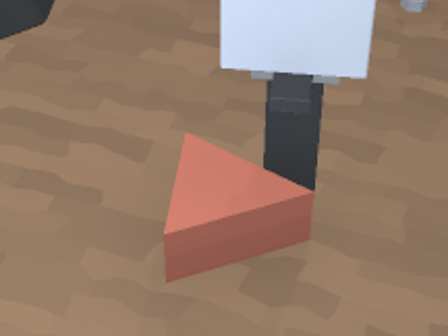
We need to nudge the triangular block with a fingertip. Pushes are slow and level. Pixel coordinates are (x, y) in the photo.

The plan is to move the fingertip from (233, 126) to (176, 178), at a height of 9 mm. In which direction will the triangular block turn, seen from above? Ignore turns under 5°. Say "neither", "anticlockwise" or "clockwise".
anticlockwise
